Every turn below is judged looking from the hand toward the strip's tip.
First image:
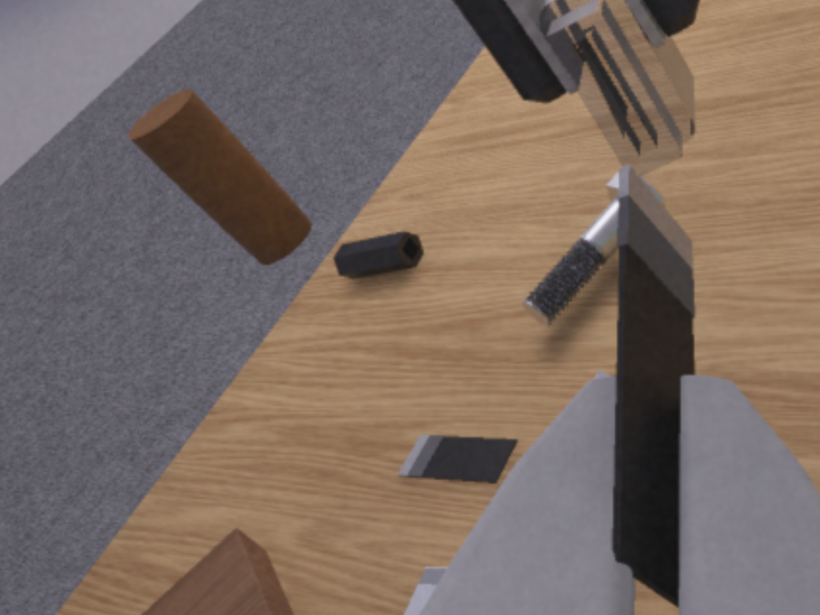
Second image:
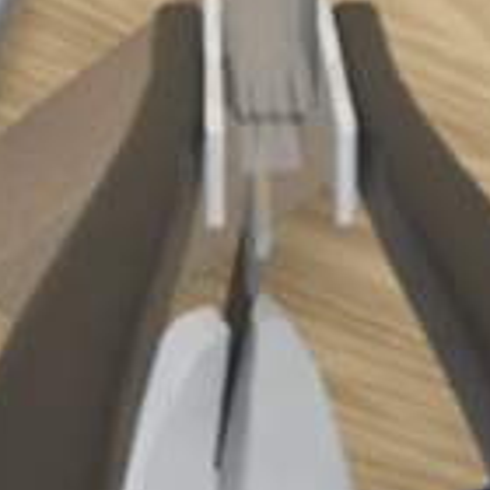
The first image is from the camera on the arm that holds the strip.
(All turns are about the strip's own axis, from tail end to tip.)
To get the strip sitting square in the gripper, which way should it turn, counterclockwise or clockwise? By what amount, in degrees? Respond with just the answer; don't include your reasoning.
clockwise, 27.2°
